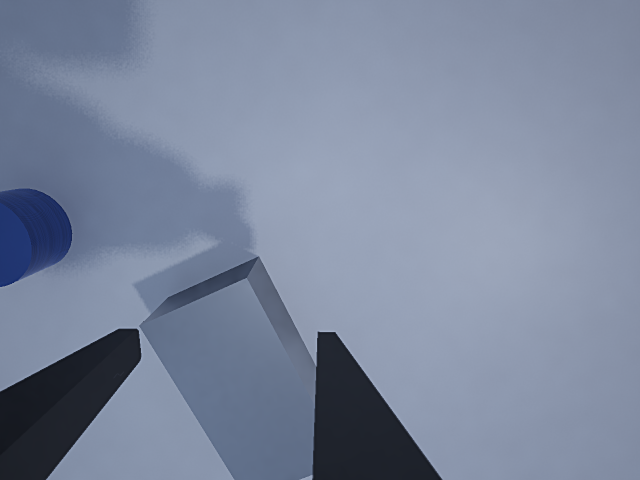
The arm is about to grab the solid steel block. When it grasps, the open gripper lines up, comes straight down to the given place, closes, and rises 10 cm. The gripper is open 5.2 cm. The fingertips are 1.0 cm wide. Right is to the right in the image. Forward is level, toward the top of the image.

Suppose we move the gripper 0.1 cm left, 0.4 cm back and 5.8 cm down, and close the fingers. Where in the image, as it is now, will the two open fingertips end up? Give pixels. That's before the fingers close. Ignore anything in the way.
[198, 287] and [317, 289]

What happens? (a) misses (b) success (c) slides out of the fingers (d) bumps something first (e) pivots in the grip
d
